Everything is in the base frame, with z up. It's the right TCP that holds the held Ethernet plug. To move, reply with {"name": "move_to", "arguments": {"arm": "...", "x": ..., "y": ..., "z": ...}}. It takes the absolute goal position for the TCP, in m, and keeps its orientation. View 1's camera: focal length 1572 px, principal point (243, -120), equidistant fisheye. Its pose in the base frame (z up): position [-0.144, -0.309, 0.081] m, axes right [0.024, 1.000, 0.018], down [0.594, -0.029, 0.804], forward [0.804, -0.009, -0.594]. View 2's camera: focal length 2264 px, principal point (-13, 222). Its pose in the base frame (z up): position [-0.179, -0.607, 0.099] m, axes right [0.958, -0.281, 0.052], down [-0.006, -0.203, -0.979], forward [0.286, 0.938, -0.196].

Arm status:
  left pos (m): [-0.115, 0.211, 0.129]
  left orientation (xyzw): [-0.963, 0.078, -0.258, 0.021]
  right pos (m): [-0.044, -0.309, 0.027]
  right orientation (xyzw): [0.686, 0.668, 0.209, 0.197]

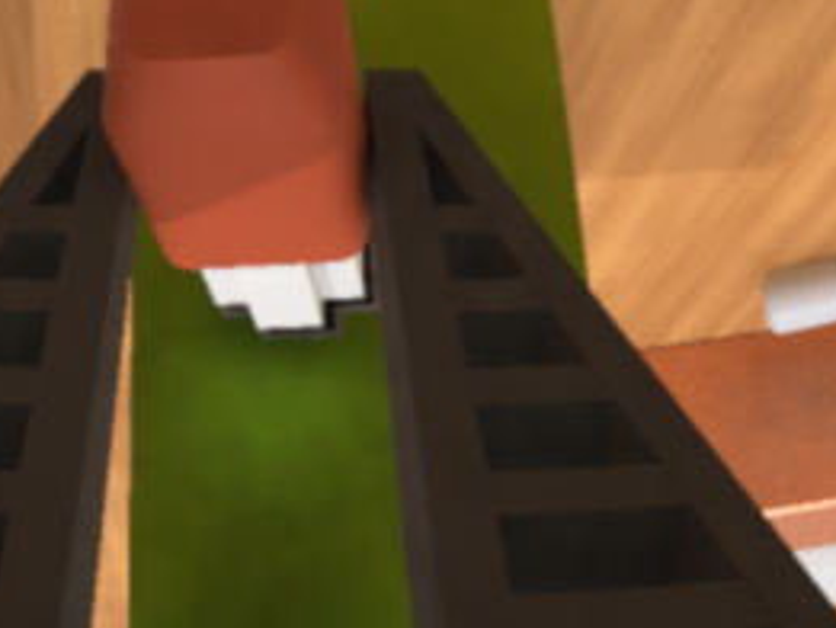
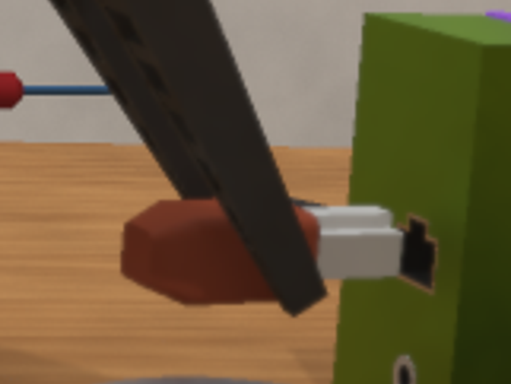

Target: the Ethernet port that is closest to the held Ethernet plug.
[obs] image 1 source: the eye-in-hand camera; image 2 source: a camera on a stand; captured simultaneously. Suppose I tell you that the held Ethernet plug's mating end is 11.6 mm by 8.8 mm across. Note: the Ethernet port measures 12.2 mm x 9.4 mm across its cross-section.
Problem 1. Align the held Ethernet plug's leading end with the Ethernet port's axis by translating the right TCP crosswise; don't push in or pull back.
{"name": "move_to", "arguments": {"arm": "right", "x": -0.044, "y": -0.308, "z": 0.025}}
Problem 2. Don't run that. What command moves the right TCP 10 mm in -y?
{"name": "move_to", "arguments": {"arm": "right", "x": -0.044, "y": -0.319, "z": 0.027}}
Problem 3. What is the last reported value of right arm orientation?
[0.686, 0.668, 0.209, 0.197]
